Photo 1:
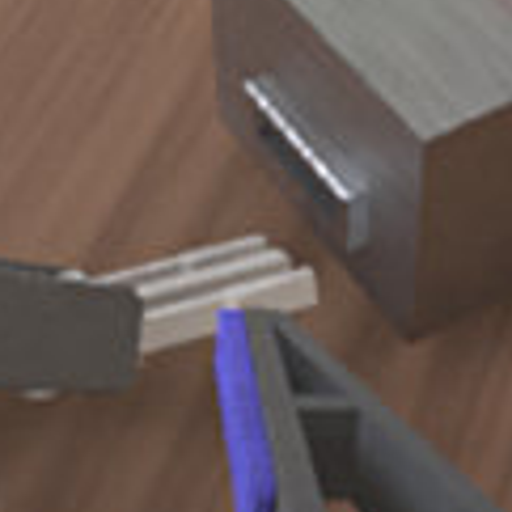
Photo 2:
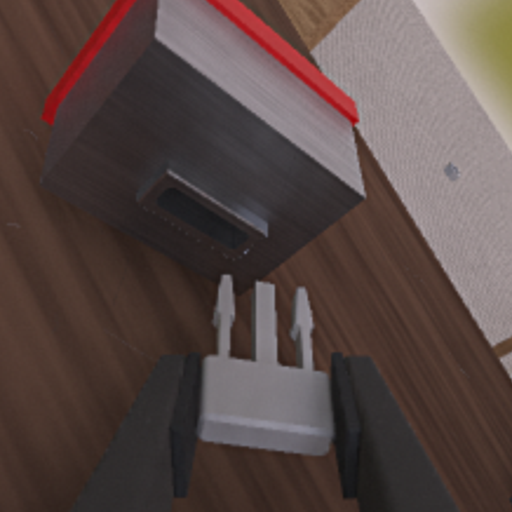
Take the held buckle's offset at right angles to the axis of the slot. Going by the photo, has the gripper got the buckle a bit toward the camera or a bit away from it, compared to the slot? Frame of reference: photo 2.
A bit away from the camera, 11.3 mm.
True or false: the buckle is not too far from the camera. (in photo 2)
False
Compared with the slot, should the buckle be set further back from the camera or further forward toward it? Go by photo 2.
Further forward
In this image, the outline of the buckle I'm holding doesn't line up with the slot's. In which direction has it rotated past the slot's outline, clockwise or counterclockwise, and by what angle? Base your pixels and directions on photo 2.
Counterclockwise, 29°.
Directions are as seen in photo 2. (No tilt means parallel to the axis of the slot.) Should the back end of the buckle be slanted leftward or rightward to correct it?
It should be slanted rightward.
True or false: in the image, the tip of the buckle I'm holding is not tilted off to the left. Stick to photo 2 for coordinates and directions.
True
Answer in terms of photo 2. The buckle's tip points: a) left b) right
b
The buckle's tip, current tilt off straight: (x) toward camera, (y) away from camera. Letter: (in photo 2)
y
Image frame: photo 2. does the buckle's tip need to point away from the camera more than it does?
no
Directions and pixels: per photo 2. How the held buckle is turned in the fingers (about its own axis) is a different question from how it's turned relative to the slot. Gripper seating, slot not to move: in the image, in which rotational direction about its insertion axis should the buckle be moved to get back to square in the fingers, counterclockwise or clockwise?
Counterclockwise
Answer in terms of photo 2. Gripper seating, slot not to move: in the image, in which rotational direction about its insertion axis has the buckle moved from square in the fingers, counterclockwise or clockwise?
Clockwise
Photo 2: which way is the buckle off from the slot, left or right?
right
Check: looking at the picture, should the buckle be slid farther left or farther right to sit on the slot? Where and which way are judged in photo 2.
Farther left
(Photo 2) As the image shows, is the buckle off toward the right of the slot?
Yes
